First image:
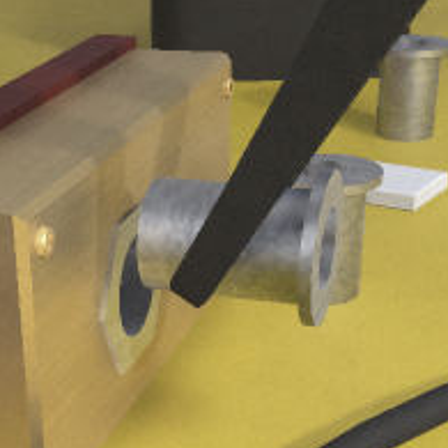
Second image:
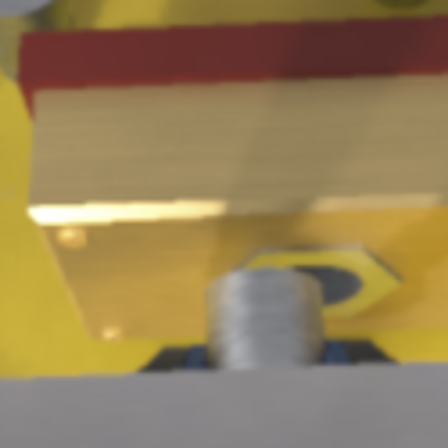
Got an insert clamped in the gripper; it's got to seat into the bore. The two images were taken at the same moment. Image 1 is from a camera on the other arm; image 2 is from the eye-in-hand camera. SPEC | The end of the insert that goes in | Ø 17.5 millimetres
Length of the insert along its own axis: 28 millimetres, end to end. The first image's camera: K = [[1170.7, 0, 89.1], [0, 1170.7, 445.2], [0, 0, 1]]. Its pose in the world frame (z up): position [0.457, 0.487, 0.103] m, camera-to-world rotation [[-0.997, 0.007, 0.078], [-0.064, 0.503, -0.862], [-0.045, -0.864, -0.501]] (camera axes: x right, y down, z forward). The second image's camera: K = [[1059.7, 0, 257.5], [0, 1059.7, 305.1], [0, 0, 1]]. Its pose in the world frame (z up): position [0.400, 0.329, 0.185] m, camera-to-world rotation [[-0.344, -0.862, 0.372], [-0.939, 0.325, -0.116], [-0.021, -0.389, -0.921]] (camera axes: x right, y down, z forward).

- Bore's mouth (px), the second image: (308, 287)
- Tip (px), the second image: (262, 292)
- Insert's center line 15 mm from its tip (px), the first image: (247, 241)
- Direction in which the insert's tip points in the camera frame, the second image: [-0.05, -0.92, 0.38]
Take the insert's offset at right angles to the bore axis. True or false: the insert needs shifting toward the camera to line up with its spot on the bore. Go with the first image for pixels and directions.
False
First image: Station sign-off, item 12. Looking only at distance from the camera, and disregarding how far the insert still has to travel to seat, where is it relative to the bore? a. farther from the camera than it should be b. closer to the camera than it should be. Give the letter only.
b
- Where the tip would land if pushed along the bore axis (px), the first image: (119, 229)
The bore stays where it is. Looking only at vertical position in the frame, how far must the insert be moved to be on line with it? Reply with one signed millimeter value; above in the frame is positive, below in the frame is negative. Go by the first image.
-8.7 mm
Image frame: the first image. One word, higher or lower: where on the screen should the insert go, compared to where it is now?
lower
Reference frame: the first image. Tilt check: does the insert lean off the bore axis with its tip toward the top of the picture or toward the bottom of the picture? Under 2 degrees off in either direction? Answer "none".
none
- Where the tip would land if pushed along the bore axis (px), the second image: (261, 256)
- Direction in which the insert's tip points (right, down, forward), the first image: [-0.93, -0.15, 0.33]
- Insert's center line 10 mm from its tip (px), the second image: (266, 354)
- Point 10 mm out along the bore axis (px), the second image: (311, 344)
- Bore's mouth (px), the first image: (137, 285)
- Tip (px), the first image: (154, 233)
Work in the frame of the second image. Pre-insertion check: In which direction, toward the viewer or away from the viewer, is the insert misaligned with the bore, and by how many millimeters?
Toward the viewer, 12.7 mm
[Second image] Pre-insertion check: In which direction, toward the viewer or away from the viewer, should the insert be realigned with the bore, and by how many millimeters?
Away from the viewer, 12.7 mm
